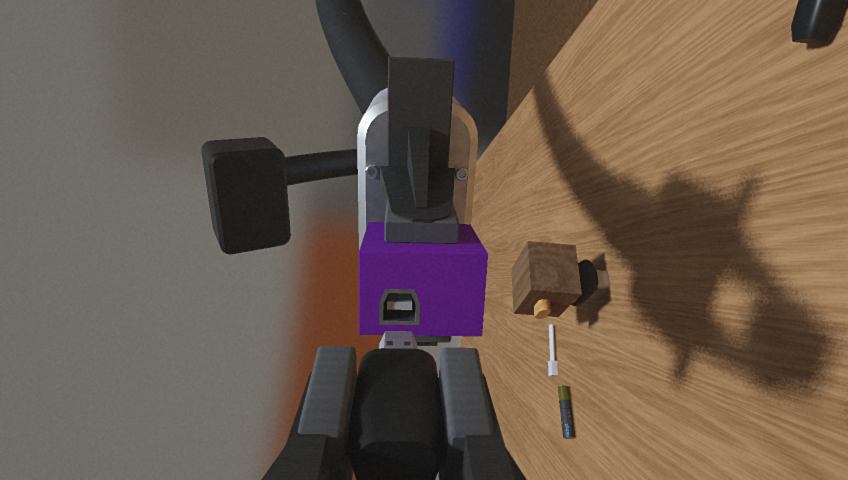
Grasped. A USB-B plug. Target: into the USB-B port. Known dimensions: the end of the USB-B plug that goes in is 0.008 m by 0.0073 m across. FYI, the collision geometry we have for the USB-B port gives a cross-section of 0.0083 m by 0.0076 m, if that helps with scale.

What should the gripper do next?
It's lined up and straight, so push it straight in.
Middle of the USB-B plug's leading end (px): (398, 346)
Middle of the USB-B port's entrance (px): (399, 307)
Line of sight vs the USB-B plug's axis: 28°
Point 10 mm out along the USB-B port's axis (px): (399, 324)
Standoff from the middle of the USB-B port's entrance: 20.6 mm
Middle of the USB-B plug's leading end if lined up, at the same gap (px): (398, 346)
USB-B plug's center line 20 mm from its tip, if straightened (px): (396, 402)
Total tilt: 0°
